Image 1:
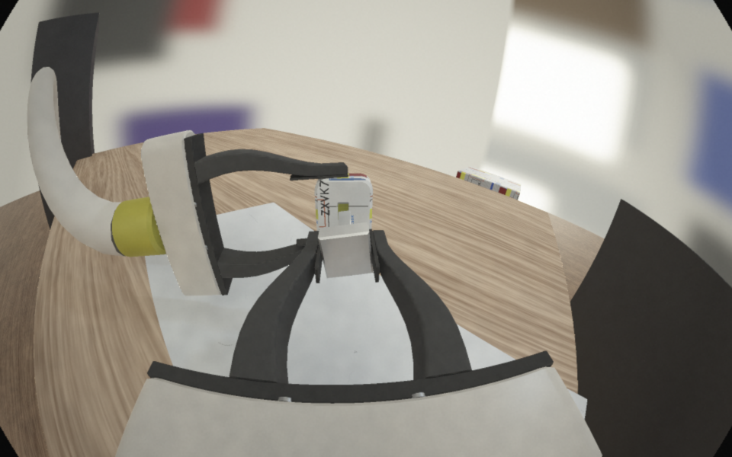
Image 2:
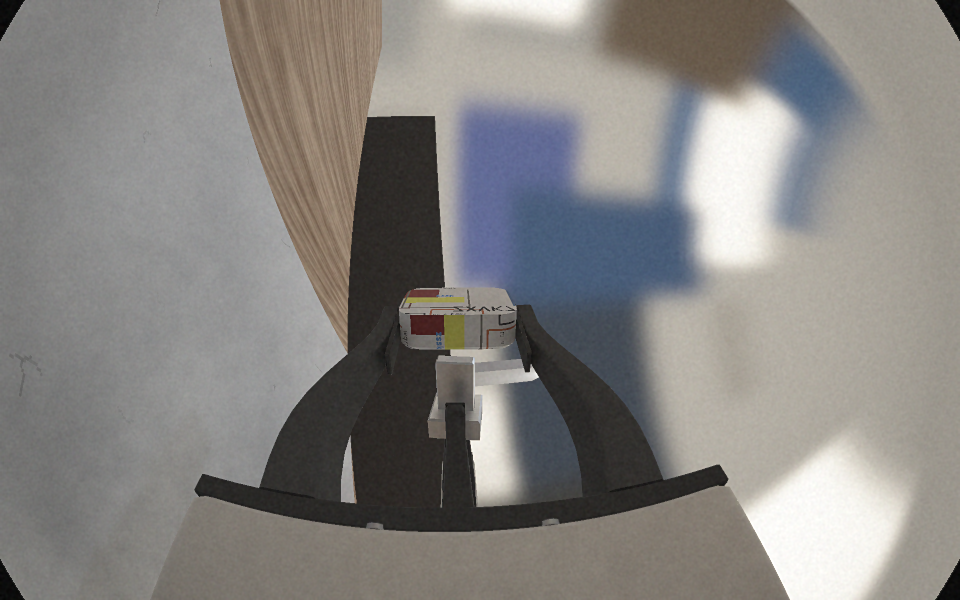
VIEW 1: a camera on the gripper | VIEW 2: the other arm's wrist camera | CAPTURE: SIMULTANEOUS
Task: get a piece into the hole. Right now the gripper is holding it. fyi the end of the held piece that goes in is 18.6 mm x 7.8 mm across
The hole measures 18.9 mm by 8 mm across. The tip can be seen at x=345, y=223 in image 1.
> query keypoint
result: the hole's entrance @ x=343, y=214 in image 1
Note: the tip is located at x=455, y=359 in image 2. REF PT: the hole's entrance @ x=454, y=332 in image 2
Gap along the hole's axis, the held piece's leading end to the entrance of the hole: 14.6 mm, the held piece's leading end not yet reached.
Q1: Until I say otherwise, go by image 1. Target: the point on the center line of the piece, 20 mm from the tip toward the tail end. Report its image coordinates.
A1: x=346, y=238
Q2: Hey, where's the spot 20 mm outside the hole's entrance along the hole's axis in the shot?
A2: x=343, y=227
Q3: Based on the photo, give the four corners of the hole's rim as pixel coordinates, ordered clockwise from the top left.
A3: x=337, y=202, x=348, y=202, x=349, y=226, x=338, y=226
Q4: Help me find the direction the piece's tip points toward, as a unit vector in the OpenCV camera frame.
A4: [-0.08, -0.45, 0.89]
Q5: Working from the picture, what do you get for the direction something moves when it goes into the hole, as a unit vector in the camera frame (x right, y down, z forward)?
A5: [-0.07, -0.45, 0.89]
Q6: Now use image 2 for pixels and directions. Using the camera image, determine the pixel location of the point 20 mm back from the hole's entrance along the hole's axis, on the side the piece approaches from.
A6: x=455, y=370
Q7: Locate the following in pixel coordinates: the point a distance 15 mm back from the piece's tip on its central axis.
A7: x=455, y=385
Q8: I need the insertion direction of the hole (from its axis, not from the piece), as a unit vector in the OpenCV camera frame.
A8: [0.01, -0.95, -0.30]
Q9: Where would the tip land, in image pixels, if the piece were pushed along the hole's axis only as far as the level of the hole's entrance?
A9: x=454, y=331
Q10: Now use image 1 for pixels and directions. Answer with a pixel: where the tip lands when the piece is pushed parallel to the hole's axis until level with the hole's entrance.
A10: x=345, y=214
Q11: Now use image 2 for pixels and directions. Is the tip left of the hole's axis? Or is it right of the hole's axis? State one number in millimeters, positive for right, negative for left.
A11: 0
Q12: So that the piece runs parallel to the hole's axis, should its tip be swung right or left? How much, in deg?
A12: 0.3° right
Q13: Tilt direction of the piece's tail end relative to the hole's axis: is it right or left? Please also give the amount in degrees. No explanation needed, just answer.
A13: 0.3° right
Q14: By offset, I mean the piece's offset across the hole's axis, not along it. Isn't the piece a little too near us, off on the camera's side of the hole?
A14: No
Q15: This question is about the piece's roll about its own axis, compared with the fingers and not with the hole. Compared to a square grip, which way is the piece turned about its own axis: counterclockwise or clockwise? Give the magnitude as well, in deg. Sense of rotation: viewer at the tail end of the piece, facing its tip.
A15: 6.8° counterclockwise
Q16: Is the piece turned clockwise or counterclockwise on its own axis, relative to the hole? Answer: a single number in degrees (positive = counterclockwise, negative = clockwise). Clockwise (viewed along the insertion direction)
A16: +6.8
